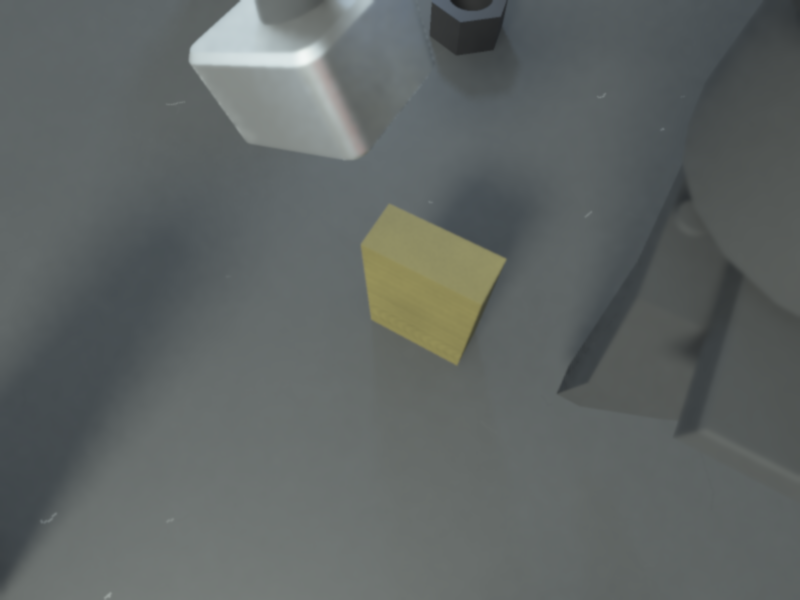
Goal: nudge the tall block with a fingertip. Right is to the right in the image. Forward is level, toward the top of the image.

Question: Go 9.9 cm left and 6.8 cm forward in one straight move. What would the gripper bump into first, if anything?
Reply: The tall block
